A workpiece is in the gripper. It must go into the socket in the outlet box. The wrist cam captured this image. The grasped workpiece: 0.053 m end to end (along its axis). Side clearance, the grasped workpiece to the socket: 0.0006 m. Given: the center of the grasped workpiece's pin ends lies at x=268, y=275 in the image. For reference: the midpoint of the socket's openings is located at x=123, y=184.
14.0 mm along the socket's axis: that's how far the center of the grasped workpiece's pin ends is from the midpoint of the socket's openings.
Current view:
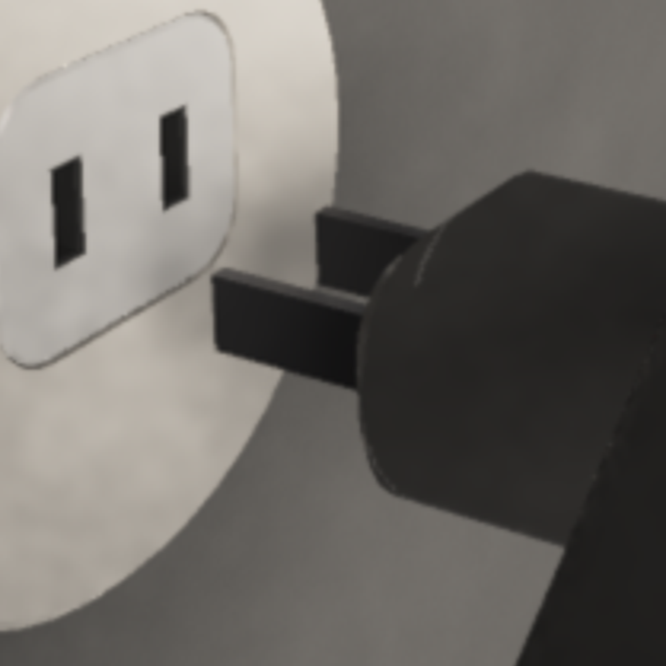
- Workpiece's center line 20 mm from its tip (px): x=487, y=332
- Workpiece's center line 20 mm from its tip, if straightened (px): x=490, y=332
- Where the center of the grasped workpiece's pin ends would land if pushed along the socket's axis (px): x=124, y=238
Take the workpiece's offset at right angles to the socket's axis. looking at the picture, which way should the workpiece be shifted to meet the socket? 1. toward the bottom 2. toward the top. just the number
2
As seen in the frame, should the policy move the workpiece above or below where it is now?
Above
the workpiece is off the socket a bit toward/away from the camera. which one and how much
away, 2.2 mm
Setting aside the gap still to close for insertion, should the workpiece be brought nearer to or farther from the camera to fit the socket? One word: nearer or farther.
nearer
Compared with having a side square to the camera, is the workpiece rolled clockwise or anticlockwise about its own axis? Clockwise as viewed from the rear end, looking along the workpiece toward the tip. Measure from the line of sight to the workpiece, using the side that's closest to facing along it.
Anticlockwise
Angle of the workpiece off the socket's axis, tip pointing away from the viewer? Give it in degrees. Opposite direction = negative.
1.4
